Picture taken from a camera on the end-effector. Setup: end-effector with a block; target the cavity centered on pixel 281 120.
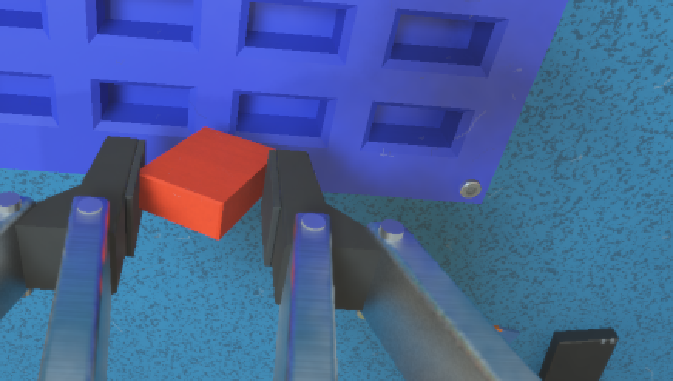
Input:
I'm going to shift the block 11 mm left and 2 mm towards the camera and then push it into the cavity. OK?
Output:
Not yet. That move goes the wrong way. Swing the block's tail end 26° right and 12° away from the camera, pivoting on its leading end. Shift the block 11 mm right and 2 mm towards the camera. Then guide it straight in.

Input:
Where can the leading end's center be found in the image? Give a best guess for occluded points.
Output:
(240, 154)

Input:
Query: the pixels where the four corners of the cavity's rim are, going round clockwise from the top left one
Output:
(239, 97), (328, 104), (321, 141), (235, 135)

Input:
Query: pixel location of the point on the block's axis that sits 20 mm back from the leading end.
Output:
(201, 185)

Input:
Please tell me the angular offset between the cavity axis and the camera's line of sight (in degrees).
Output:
30

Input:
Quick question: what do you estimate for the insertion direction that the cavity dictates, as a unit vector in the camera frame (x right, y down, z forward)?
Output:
[0.01, -0.59, 0.80]

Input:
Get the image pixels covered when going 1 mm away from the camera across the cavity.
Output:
3.3

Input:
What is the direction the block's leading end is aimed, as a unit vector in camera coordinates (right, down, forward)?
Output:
[0.45, -0.40, 0.79]

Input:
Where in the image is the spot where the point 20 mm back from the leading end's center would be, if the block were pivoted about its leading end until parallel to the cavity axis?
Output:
(241, 202)

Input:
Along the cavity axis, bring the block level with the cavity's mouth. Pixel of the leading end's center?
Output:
(240, 130)
